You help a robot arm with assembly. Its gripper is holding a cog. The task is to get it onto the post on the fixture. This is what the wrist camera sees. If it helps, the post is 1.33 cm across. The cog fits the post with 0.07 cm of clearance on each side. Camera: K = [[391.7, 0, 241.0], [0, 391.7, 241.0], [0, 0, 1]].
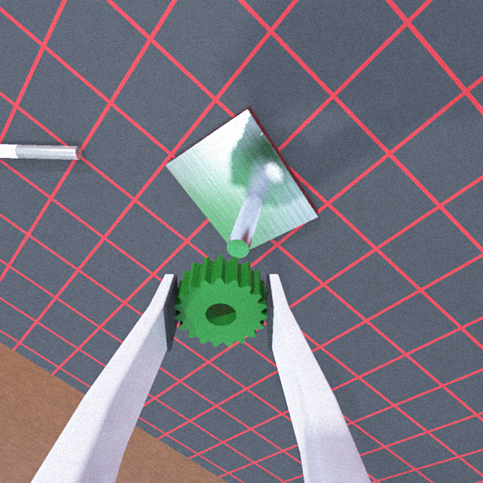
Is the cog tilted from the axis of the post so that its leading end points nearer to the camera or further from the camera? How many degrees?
further, 3°

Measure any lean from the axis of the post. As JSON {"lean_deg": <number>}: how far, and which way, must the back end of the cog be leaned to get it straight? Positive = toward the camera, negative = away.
{"lean_deg": -3}

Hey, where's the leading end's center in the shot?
[222, 290]

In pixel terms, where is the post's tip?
[237, 248]

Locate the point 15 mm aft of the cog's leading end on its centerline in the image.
[221, 311]

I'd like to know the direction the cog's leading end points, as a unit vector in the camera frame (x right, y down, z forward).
[0.00, -0.55, 0.83]

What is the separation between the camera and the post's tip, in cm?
22.9 cm

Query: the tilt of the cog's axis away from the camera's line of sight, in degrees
41°

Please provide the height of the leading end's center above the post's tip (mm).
37 mm

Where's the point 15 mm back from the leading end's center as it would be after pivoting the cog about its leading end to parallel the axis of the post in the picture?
[215, 310]

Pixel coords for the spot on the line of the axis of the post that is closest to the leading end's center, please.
[223, 290]

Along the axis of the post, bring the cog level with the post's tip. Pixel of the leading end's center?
[236, 248]

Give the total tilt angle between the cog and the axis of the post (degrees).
10°
